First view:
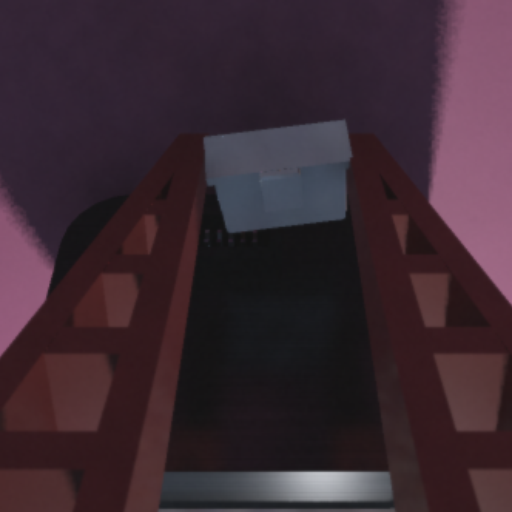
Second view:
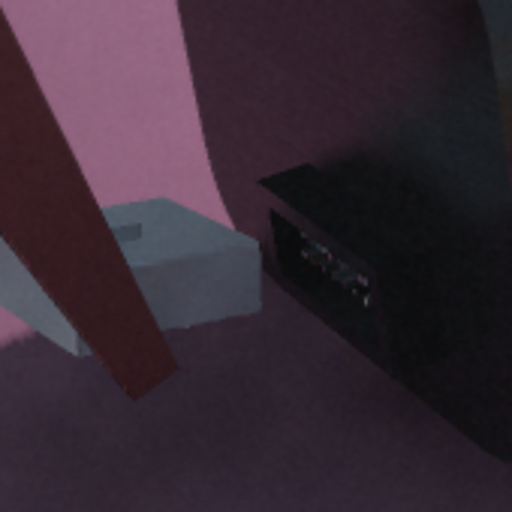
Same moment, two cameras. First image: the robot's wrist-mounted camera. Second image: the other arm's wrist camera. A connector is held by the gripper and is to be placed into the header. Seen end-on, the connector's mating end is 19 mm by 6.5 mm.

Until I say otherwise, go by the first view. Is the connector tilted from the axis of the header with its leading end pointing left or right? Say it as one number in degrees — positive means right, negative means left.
5
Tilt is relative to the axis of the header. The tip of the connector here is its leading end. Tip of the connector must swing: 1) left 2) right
1
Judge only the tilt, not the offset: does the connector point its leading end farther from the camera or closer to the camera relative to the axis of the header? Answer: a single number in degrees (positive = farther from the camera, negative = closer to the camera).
12
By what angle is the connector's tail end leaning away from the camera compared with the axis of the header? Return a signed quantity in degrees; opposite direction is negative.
-12
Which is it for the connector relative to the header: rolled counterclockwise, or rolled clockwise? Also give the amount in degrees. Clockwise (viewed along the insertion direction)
counterclockwise, 5°
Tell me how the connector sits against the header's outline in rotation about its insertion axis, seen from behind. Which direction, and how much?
Counterclockwise, 5 degrees
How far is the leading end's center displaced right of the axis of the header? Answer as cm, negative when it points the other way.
1.2
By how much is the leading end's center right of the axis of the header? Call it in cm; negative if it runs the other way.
1.2
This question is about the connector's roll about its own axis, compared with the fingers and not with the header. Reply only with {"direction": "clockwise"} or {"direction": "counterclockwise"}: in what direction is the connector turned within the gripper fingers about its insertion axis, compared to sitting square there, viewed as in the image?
{"direction": "counterclockwise"}
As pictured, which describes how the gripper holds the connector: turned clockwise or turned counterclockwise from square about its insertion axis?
It's held turned counterclockwise from square.
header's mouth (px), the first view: (212, 230)
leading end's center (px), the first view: (284, 208)
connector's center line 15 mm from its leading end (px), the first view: (278, 159)
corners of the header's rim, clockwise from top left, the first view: (156, 214), (271, 214), (270, 247), (151, 247)
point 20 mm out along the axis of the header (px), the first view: (204, 144)
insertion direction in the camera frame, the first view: [0.00, 0.72, 0.69]
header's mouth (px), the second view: (322, 276)
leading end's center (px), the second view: (212, 251)
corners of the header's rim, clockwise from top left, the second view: (267, 205), (368, 280), (380, 353), (280, 272)
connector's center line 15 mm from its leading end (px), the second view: (58, 280)
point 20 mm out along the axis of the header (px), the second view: (109, 357)
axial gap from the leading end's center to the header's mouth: 0.5 cm
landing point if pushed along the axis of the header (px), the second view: (263, 232)
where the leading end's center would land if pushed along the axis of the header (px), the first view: (284, 229)
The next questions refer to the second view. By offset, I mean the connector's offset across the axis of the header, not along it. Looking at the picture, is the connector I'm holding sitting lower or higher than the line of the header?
higher
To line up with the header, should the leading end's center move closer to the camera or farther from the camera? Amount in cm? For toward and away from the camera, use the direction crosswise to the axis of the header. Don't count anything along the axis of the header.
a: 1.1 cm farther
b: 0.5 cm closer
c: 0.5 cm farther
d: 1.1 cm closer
d
